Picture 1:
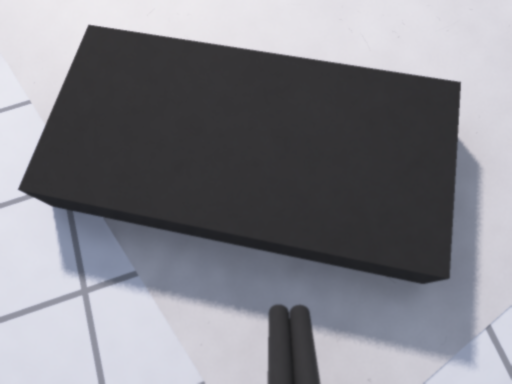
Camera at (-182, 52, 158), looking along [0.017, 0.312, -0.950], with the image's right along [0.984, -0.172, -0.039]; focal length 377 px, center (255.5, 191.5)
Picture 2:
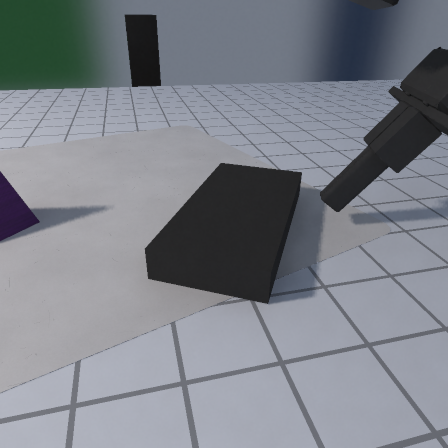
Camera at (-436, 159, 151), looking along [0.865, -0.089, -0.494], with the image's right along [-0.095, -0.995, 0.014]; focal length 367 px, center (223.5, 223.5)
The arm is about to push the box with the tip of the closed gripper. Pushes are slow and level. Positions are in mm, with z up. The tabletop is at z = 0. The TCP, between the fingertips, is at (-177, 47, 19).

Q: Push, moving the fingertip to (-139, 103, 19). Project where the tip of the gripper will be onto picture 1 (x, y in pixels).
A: (354, 161)

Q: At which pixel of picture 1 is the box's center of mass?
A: (246, 147)

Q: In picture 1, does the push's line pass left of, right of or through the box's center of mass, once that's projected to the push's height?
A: Right of it

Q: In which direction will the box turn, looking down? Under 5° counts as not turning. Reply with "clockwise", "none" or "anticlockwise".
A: anticlockwise

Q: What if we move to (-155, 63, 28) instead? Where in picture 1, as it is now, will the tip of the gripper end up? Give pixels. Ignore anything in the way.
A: (345, 265)

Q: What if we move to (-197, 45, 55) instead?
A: (218, 354)
